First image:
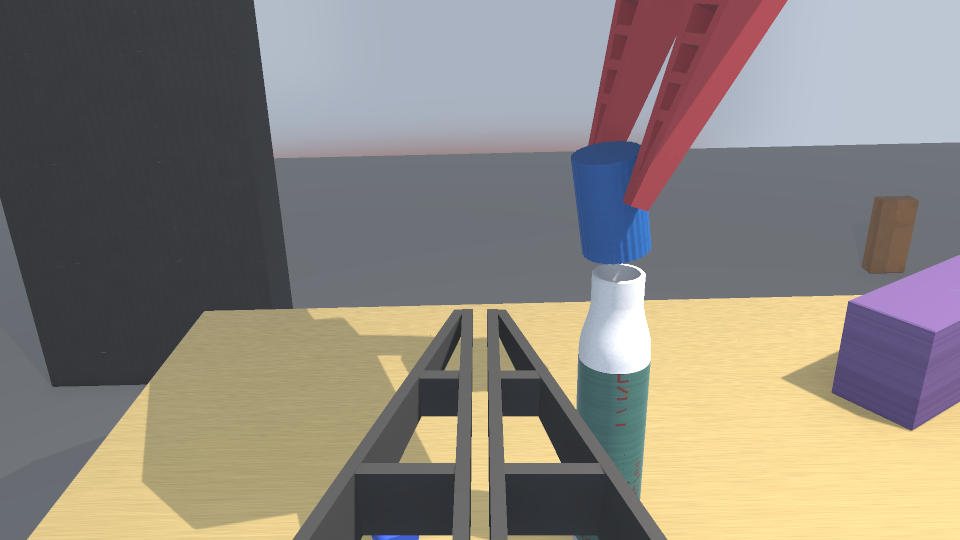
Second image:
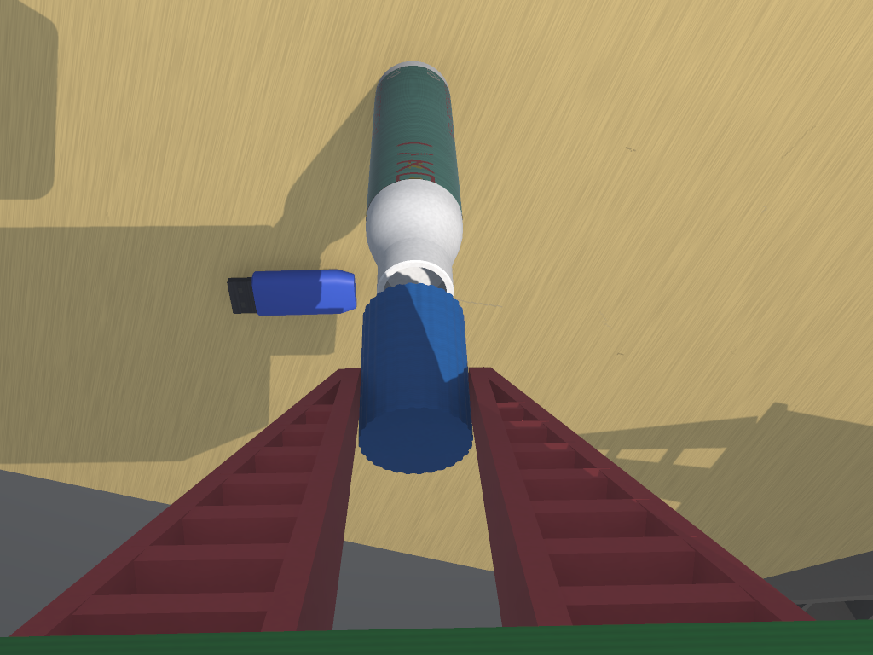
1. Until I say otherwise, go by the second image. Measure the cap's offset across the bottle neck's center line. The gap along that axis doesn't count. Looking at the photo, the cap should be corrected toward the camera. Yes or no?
Yes

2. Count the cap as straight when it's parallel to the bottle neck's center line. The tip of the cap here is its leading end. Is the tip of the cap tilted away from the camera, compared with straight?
No

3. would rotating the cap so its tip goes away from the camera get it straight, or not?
yes

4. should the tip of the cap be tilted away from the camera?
yes
